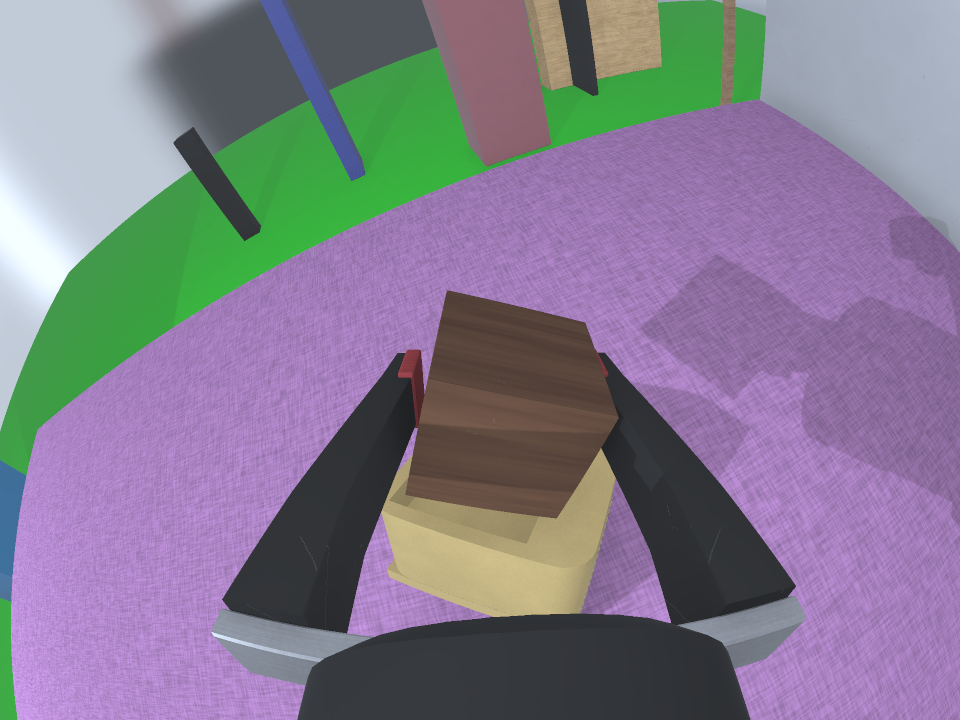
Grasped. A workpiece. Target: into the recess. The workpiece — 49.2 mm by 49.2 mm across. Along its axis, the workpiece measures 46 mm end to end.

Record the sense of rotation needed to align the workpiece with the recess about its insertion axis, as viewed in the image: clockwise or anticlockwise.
clockwise
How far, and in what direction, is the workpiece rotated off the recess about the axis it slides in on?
23 degrees counterclockwise
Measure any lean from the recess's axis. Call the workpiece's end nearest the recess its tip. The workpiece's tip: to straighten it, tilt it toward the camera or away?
Toward, by 9°.
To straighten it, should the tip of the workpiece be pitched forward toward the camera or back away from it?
The tip should be pitched forward toward the camera.
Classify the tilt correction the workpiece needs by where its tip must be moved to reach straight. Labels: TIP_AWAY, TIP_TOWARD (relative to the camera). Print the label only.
TIP_TOWARD
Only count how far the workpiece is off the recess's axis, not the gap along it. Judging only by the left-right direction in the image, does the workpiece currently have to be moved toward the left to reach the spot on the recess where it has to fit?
Yes
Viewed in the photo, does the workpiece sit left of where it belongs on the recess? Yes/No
No
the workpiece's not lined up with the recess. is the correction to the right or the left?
to the left
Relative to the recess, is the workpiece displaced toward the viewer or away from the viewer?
Toward the viewer
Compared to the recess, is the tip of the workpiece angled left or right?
Left.
